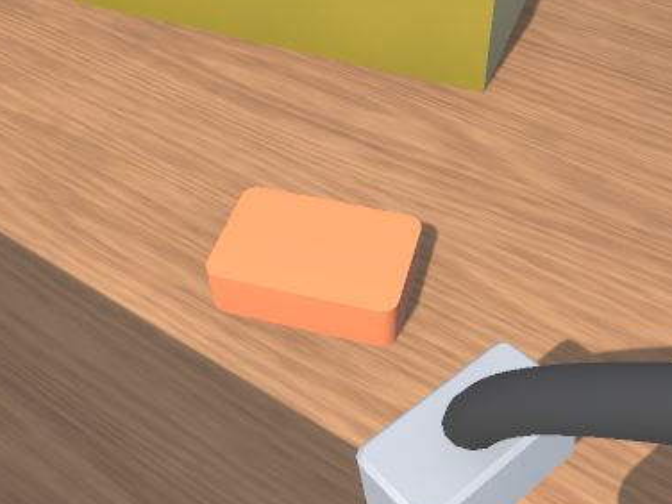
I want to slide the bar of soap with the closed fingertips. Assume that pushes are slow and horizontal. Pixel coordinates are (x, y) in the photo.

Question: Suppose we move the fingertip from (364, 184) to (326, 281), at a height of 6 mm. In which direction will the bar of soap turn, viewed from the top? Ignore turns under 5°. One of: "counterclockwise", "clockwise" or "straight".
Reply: clockwise
